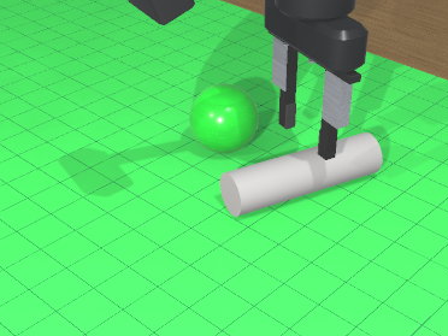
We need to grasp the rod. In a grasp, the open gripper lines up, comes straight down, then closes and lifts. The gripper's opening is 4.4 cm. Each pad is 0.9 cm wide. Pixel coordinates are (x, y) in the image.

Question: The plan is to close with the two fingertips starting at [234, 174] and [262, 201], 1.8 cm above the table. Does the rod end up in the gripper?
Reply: Yes.
